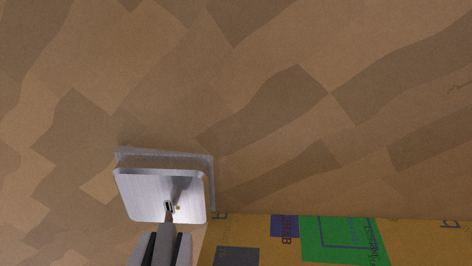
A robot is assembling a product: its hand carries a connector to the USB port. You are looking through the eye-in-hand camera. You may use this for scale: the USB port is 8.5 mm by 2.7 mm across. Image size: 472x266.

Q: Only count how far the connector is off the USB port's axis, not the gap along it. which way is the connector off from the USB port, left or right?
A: right

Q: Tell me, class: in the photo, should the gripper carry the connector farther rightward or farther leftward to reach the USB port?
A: It should carry it farther leftward.

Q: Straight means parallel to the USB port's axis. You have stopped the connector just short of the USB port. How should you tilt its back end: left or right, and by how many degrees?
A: Left, 7°
